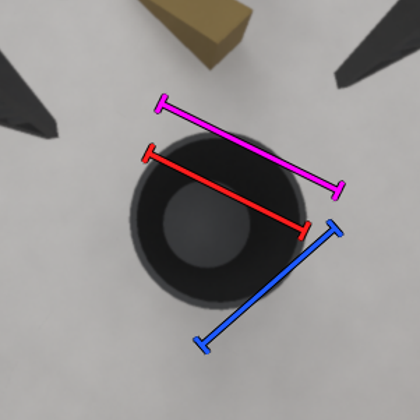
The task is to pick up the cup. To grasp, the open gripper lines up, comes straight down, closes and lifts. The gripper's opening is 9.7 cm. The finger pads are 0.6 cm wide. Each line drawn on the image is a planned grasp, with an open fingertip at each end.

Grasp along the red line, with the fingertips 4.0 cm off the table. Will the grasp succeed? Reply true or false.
true
